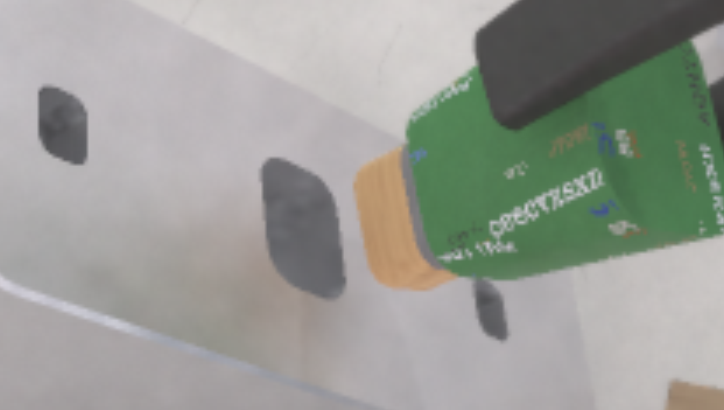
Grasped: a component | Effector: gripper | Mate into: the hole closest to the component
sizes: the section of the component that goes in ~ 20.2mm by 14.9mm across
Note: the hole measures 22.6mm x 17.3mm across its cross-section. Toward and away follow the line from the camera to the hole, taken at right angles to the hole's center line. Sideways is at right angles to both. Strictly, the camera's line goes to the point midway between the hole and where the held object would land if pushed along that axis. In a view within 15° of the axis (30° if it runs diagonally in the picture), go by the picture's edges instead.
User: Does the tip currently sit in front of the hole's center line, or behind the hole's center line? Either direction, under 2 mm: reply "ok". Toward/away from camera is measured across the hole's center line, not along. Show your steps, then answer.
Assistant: Tip at (393, 229), hole at (303, 228)
Gap along the axis ≈ 9.6 mm
Pushed straight in, it lands at (347, 253)
Its miss has a component of 26.3 px away from the viewer
Scale that way ≈ 3.63 px/mm
Offset = 26.3 / 3.63 = 7.2 mm
=> behind
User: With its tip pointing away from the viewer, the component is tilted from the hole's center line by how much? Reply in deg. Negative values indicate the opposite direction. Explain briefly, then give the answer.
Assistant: If it were straight, the component would be seen about 58° from end-on
It's seen about 50° from end-on
Its tail end leans 58 - 50 = 8° toward the viewer, so its tip points away from the viewer
=> +8
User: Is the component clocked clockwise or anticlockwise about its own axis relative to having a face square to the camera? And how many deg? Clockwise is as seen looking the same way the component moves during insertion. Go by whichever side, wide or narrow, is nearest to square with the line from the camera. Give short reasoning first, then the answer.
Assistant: Across its tip, its midline runs from (381, 170) to (404, 288)
Square to the camera, that would run from (367, 172) to (418, 285)
So it's rolled about 21° clockwise
=> 21° clockwise
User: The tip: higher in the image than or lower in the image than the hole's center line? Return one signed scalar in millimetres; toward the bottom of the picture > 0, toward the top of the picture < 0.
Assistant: +6.7
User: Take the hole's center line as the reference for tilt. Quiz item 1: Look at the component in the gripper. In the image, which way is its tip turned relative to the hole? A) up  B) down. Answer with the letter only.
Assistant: A
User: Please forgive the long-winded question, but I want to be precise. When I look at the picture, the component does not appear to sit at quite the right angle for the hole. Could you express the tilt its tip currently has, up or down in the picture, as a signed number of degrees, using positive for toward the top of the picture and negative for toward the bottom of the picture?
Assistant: +2°
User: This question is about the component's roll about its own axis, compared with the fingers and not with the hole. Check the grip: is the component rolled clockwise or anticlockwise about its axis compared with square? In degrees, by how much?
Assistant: 13° anticlockwise
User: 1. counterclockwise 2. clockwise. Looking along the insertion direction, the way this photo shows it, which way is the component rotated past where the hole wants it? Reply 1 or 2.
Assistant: 1
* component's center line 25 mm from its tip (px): (513, 174)
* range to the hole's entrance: 24.8 cm
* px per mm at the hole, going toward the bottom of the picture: 6.5
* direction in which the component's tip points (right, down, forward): [-0.75, 0.25, 0.62]
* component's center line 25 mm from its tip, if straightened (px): (521, 161)
